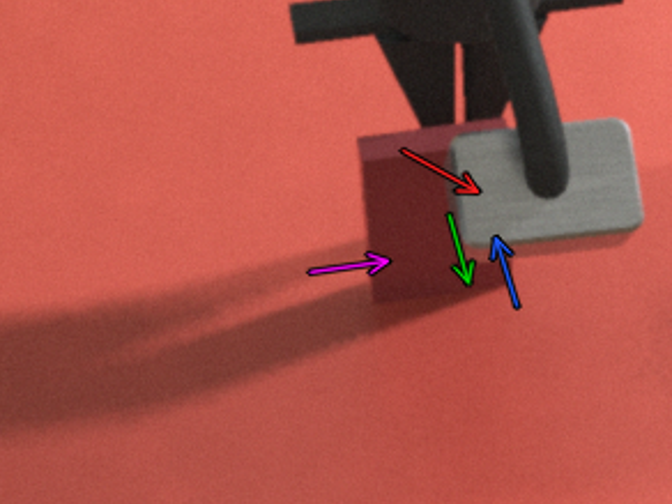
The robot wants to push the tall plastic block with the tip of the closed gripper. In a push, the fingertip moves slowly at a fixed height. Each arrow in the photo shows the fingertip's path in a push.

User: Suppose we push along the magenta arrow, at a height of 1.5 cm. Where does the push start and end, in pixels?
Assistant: From (310, 272) to (387, 261)

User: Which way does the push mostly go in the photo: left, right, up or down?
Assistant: right

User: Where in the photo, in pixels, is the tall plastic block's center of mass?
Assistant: (437, 214)

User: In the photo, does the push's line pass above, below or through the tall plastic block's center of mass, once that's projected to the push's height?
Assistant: Through it

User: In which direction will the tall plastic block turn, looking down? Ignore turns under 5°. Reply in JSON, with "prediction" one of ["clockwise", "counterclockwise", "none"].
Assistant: {"prediction": "none"}
